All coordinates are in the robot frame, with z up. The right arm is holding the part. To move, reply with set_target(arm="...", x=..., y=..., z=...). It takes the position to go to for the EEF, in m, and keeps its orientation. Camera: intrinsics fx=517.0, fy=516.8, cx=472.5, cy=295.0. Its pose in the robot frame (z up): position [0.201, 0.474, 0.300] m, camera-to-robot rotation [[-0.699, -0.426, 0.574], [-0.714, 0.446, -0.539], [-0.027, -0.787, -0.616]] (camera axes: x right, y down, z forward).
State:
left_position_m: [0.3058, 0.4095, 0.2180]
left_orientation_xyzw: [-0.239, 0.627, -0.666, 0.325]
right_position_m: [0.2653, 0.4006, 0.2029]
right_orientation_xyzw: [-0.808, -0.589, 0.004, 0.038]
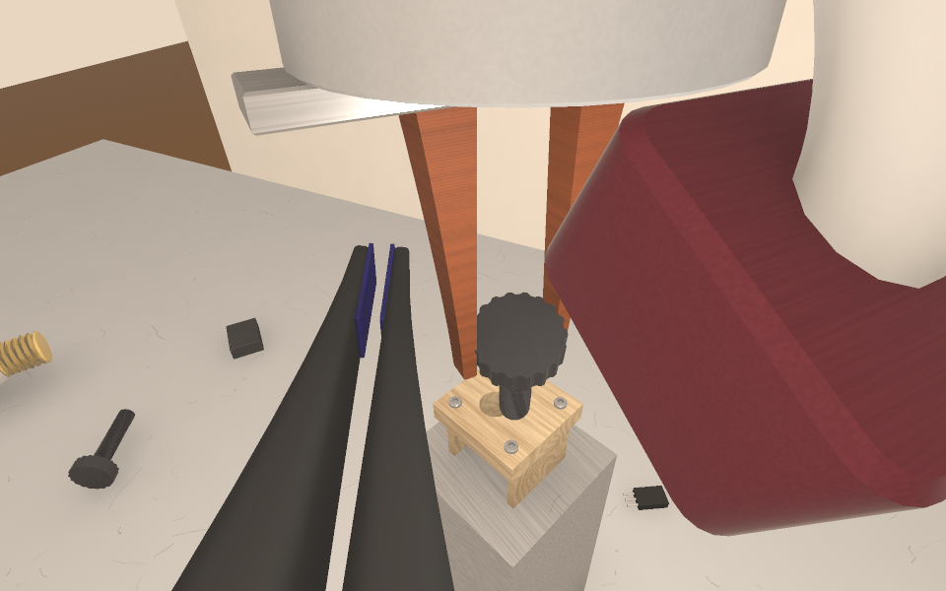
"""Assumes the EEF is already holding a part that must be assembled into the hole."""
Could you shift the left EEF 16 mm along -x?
set_target(arm="left", x=0.2898, y=0.4095, z=0.2180)
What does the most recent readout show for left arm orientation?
[-0.239, 0.627, -0.666, 0.325]
